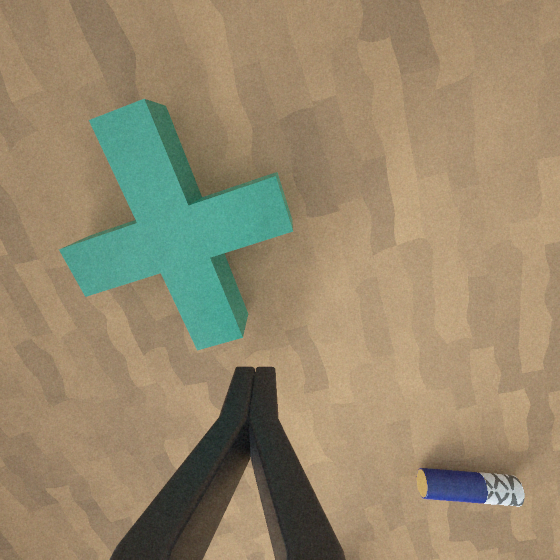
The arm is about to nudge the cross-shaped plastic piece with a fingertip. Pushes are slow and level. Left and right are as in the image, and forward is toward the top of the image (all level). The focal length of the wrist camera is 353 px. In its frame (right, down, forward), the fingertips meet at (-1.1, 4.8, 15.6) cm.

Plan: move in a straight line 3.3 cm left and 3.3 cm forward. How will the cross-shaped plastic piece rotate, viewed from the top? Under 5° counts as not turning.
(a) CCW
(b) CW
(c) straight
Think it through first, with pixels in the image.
The push goes from (255, 387) to (174, 320).
In the image, it goes mostly left.
The center of mass is at (182, 233). Projected to the push's height, it's at (179, 236).
The push's line passes below the center of mass.
Pushing left, below the center of mass, turns it clockwise.
Answer: b
